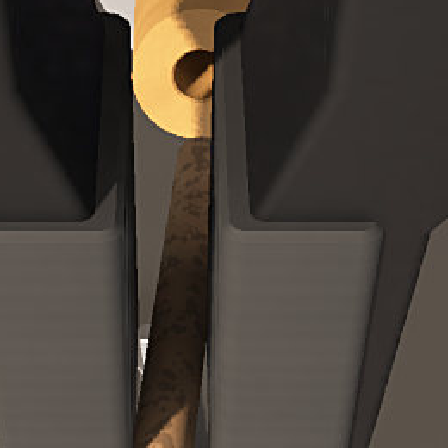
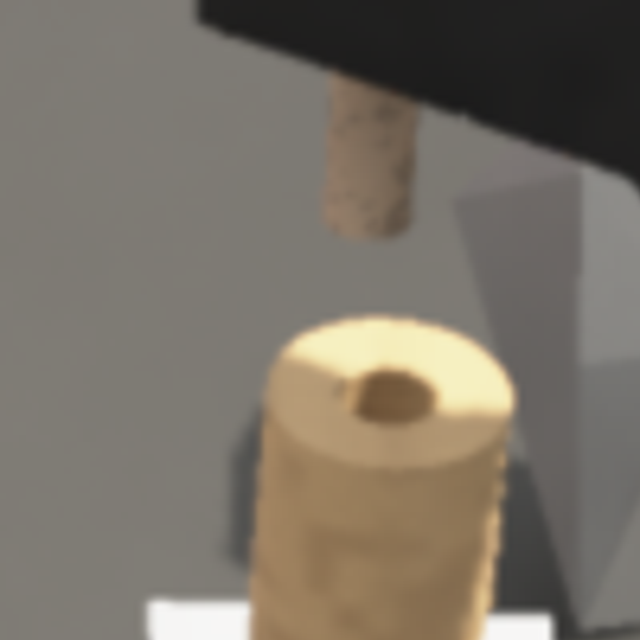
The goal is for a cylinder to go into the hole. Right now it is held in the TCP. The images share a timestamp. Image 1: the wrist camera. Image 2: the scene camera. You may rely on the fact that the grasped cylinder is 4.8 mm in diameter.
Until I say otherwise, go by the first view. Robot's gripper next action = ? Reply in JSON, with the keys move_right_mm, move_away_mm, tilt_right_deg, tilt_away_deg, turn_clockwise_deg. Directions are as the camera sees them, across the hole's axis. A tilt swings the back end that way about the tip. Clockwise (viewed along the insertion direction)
{"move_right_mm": 0.0, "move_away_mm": -2.3, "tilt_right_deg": 6, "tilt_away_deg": -5, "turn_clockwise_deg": 0}
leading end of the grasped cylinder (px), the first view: [203, 158]
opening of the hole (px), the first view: [200, 76]
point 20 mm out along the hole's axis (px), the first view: [203, 189]
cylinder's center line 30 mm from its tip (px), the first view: [170, 387]
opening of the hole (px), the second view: [388, 394]
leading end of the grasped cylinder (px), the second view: [367, 220]
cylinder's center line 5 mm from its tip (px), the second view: [372, 139]
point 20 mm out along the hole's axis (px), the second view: [417, 102]
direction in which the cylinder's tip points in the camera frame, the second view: [0.05, 0.85, 0.53]
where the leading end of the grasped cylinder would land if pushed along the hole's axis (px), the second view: [352, 380]
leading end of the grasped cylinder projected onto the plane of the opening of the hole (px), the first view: [201, 97]
